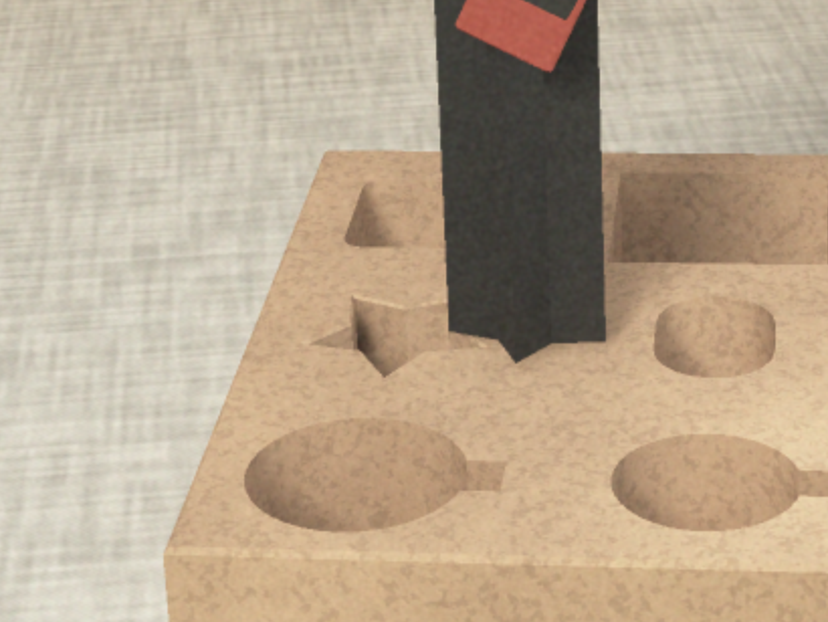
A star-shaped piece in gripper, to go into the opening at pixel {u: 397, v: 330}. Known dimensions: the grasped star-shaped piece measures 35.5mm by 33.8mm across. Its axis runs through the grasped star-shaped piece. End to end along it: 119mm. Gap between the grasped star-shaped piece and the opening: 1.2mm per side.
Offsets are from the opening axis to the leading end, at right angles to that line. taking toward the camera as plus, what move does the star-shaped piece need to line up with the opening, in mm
-4 mm
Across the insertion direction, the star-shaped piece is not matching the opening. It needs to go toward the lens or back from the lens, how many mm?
Back from the lens, 4 mm.
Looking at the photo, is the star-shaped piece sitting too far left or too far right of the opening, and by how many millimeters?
Too far right, 30 mm
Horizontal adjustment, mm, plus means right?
-30 mm
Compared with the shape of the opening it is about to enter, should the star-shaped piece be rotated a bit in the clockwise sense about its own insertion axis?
No
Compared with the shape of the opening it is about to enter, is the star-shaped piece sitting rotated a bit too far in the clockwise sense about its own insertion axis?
Yes
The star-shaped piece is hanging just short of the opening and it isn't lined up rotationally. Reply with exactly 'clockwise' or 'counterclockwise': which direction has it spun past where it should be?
clockwise
